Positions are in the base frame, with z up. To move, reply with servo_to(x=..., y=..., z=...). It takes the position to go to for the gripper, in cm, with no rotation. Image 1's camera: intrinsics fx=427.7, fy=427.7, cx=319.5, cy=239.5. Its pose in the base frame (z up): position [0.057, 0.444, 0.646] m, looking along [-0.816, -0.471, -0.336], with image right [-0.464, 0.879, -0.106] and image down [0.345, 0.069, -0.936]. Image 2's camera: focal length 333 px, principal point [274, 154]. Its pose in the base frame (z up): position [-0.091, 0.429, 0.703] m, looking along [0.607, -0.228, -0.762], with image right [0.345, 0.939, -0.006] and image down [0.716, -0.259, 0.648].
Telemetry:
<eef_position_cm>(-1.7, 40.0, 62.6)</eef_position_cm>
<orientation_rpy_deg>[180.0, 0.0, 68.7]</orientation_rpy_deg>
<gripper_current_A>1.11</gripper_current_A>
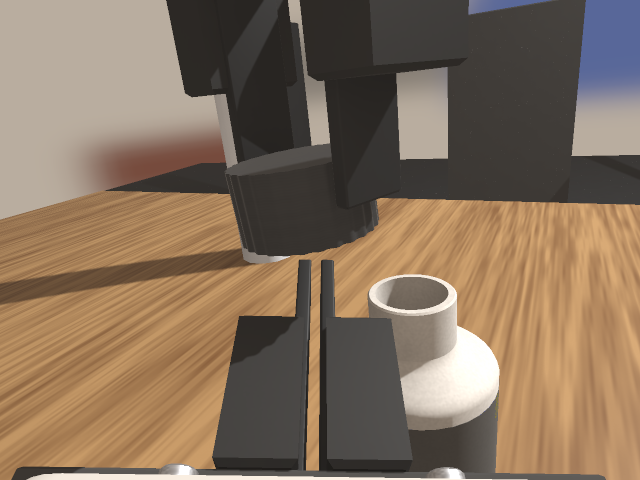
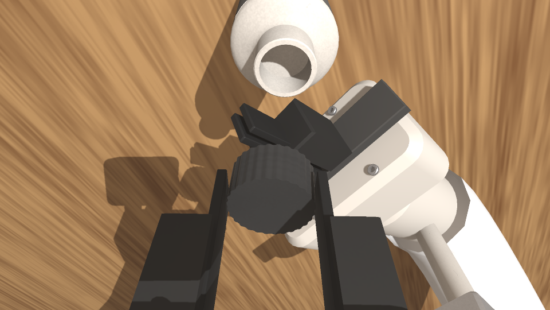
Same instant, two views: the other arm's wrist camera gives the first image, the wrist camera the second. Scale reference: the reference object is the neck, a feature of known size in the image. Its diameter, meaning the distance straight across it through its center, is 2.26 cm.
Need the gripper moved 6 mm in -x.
servo_to(x=-2.3, y=40.0, z=62.6)

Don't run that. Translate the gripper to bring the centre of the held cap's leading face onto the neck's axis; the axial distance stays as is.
servo_to(x=-4.1, y=41.3, z=62.6)

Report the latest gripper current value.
1.11 A
